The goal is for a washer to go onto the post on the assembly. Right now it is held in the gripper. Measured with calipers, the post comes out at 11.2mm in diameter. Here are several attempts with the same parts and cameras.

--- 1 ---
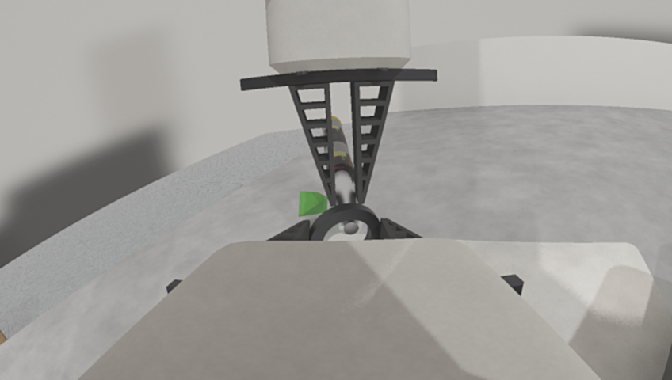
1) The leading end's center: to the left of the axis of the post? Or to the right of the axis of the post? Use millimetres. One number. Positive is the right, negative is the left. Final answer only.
-3.5

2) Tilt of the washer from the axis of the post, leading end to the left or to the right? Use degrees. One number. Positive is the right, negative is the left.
-10

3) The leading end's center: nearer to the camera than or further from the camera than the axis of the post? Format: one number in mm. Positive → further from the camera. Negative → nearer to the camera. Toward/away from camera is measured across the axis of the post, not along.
-3.2
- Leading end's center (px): (344, 233)
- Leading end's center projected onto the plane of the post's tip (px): (342, 224)
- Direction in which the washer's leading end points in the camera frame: [-0.25, -0.49, 0.83]

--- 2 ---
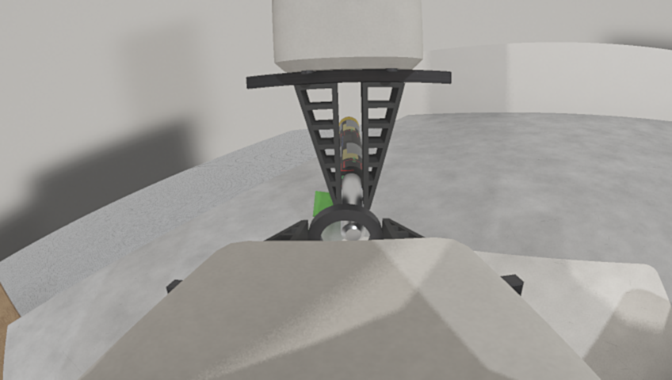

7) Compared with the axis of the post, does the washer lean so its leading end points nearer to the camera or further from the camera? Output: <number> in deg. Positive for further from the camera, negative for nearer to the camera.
0

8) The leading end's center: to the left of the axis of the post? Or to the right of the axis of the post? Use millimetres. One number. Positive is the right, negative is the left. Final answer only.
-3.6

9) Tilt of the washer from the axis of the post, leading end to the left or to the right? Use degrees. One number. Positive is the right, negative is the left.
0

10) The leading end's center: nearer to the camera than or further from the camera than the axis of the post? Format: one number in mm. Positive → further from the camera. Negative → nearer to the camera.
-2.0
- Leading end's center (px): (345, 233)
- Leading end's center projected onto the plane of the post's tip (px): (345, 231)
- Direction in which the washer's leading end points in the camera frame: [0.02, -0.51, 0.86]

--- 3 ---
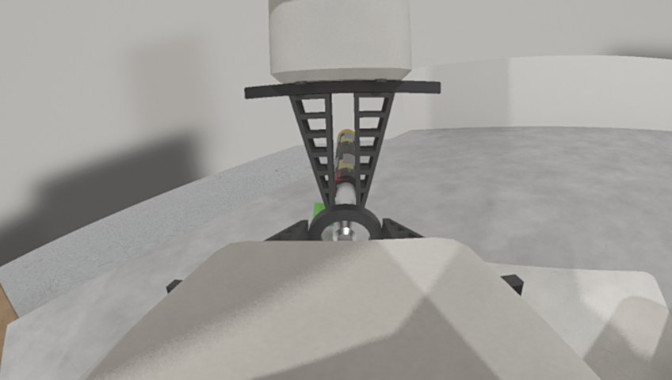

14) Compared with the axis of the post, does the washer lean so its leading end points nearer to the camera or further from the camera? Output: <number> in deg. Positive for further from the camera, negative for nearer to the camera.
-3

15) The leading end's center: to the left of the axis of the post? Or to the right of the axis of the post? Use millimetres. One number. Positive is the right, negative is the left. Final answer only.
+0.3

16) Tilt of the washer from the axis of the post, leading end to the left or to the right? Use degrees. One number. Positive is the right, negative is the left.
-1

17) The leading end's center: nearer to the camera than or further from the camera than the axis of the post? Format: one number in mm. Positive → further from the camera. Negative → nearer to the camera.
-6.2
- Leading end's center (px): (345, 233)
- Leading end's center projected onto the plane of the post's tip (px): (345, 229)
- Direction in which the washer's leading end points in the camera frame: [0.02, -0.51, 0.86]
